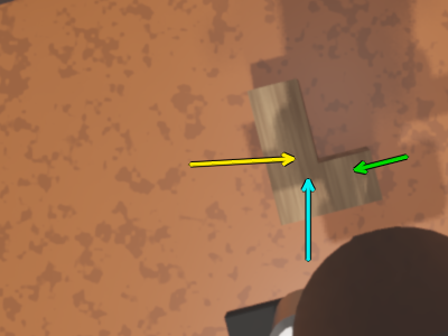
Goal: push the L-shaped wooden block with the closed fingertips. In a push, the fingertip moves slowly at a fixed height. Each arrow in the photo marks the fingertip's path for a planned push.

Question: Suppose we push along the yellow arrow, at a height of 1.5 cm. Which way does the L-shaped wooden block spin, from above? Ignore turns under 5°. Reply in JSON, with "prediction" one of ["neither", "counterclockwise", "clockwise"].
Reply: {"prediction": "neither"}

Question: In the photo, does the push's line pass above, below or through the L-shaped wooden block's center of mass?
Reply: Through it

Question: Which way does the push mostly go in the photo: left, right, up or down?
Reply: right

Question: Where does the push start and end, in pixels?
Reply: From (191, 164) to (292, 158)
